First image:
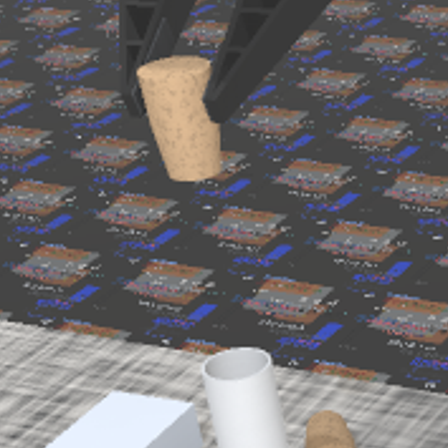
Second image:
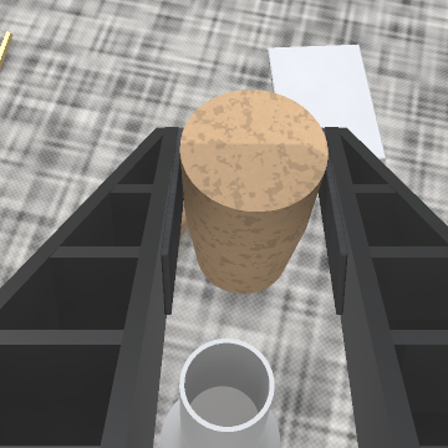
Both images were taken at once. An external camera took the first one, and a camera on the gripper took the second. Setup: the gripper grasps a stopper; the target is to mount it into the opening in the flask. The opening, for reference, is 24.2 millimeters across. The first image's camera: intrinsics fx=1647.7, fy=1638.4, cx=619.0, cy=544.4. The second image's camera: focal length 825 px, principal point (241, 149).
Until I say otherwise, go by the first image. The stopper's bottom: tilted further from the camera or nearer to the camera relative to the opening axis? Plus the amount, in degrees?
0°
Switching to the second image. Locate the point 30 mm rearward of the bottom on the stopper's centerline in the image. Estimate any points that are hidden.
(251, 172)
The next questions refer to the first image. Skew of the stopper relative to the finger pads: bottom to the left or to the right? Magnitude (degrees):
Right, 3°
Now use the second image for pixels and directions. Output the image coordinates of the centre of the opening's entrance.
(227, 383)
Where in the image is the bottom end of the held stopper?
(242, 252)
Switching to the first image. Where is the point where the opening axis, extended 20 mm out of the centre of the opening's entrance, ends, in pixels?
(226, 318)
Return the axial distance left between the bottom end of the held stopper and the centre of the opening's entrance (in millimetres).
79.2 mm
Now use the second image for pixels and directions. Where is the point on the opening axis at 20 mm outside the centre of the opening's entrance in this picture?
(230, 358)
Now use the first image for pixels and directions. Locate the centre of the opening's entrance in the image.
(236, 364)
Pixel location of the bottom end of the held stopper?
(195, 171)
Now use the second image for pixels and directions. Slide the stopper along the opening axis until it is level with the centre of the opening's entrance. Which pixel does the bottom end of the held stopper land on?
(227, 383)
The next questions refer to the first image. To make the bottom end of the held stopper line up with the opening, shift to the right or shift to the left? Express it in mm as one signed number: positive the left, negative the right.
-0.1
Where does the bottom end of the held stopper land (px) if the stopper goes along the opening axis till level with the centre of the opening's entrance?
(236, 364)
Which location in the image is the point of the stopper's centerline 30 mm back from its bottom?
(178, 89)
